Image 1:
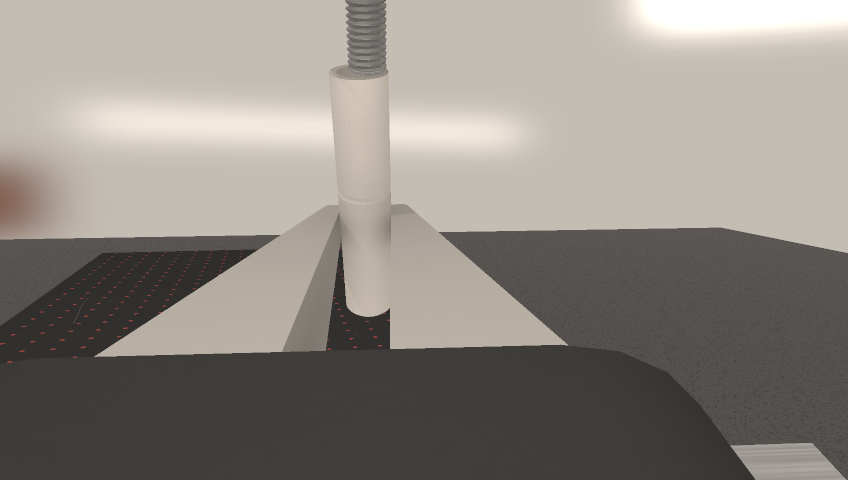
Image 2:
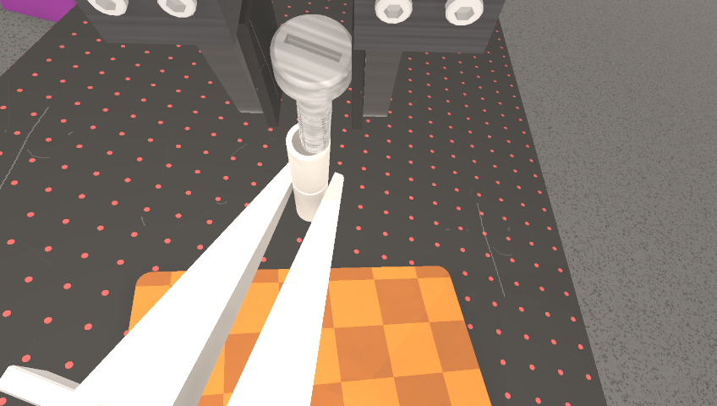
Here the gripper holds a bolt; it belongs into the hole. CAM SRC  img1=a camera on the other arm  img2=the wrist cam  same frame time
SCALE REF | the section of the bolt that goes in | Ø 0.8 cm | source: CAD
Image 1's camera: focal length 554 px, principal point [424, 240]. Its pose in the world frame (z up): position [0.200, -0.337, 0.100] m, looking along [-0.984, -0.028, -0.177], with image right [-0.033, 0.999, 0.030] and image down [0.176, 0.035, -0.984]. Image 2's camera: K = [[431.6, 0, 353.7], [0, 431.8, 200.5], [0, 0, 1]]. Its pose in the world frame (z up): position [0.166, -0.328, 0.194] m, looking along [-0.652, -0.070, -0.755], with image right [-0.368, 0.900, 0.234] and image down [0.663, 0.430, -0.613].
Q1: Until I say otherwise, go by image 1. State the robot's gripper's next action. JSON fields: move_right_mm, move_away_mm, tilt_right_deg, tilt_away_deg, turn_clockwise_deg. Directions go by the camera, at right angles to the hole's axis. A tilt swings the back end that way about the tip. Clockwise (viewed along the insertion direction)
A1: {"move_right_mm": -1.7, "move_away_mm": -0.6, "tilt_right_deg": -1, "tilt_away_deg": 4, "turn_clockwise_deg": 0}

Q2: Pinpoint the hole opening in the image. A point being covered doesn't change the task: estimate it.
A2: [358, 71]

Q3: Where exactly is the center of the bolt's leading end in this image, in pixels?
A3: [367, 68]

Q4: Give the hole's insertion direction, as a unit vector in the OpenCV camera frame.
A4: [-0.02, 0.85, 0.53]

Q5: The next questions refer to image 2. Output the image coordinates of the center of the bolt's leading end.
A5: [315, 140]

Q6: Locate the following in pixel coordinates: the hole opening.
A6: [308, 140]

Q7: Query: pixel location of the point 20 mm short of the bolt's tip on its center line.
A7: [314, 105]

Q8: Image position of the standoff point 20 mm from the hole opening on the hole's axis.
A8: [306, 101]

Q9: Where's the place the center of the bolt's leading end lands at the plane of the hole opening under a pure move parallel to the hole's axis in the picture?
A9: [315, 141]

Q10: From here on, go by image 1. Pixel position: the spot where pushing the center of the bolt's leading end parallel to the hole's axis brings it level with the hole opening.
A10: [367, 70]

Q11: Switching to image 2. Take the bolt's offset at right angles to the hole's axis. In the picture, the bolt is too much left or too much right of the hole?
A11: Too much right
